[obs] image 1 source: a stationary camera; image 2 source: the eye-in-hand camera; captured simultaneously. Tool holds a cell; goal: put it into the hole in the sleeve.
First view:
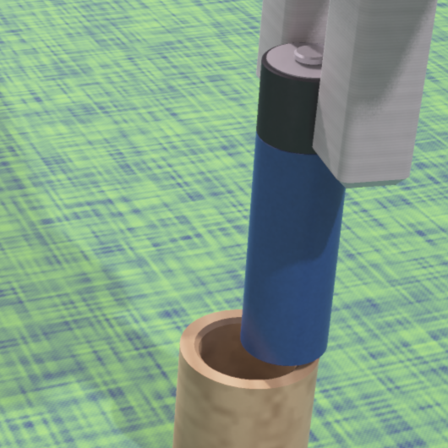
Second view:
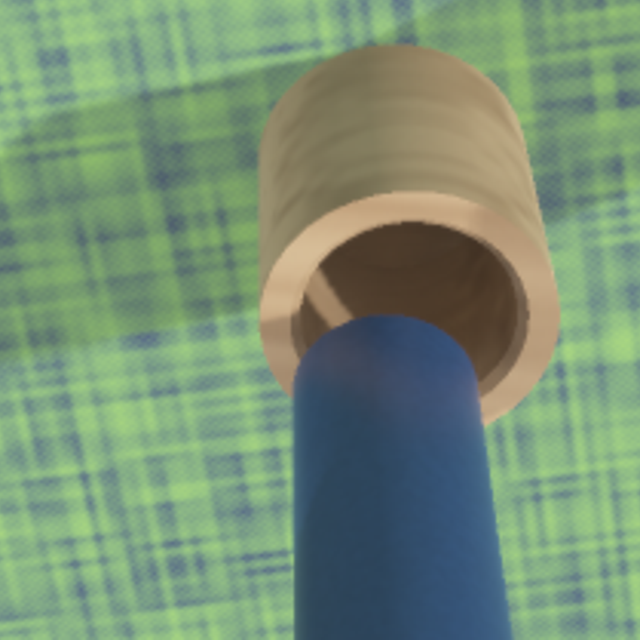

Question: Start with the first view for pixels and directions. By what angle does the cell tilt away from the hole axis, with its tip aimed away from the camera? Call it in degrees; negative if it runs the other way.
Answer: 1
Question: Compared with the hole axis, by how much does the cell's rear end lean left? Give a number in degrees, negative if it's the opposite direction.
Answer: 1
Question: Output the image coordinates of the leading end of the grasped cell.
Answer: (283, 342)
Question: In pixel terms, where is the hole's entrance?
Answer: (249, 347)
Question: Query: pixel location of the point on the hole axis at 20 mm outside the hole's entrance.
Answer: (260, 242)
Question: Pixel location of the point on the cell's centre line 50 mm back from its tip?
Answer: (310, 59)
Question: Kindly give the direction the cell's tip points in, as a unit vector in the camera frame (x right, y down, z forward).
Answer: [-0.03, 0.86, 0.51]
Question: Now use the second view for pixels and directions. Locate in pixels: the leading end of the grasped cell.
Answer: (384, 391)
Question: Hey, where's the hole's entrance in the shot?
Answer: (409, 321)
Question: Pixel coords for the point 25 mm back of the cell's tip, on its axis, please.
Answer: (401, 619)
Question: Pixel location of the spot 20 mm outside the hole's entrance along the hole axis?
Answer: (429, 495)
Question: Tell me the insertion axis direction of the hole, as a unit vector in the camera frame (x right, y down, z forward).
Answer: [0.00, -0.38, 0.93]
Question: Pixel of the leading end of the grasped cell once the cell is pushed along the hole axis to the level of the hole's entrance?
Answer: (383, 376)
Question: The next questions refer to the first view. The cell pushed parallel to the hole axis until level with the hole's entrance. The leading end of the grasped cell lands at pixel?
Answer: (282, 350)
